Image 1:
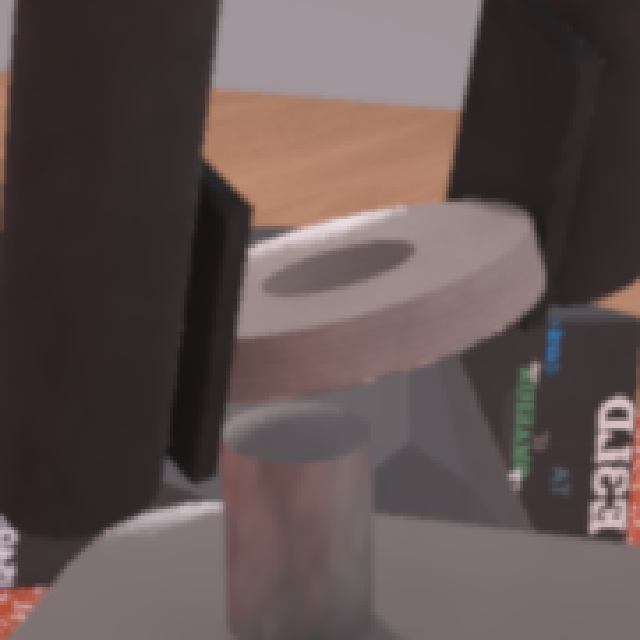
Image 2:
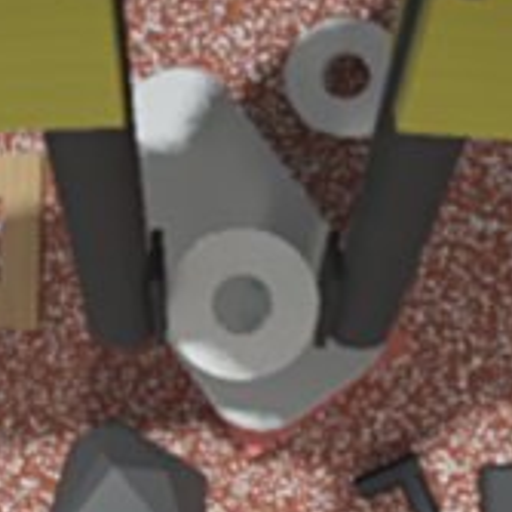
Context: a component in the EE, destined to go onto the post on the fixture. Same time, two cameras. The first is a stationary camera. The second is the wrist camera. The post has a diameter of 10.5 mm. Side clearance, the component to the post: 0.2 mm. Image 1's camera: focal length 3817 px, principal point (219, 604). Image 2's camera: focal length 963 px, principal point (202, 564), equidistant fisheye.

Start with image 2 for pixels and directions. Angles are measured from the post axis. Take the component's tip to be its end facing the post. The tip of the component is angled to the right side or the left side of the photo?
It is angled to the left side.

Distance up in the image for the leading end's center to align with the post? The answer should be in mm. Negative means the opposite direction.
-1.6

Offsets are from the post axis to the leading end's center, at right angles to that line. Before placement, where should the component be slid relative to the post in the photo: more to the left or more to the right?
It should be slid more to the right.

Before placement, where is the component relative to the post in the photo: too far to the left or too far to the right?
It's too far to the left.

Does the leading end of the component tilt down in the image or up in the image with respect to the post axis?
up

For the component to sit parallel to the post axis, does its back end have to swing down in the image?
no

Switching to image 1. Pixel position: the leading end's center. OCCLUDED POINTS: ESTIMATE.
(354, 331)

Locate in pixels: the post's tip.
(296, 432)

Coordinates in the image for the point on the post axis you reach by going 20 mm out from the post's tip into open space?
(291, 160)

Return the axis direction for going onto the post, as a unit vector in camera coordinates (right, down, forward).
[0.03, 0.90, 0.44]

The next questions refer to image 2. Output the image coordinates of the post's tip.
(265, 313)

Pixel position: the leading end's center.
(241, 301)

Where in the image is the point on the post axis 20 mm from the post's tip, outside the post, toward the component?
(258, 302)

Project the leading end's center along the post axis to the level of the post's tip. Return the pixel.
(244, 305)

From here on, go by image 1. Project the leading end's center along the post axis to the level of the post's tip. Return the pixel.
(355, 425)
